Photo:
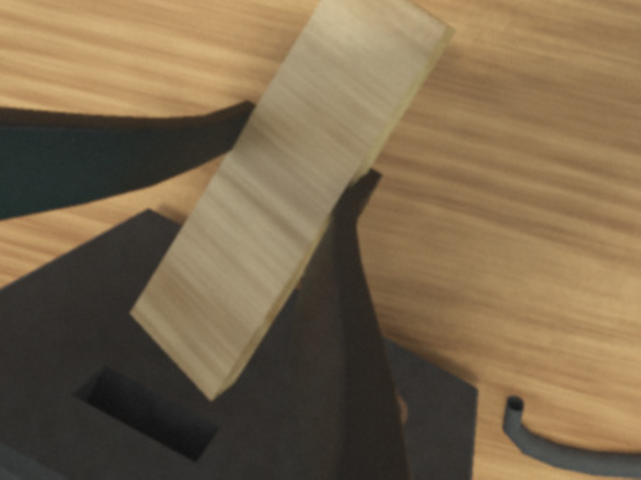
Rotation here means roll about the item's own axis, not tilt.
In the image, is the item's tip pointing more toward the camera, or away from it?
away
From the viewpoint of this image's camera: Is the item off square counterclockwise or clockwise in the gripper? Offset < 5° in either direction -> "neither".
clockwise
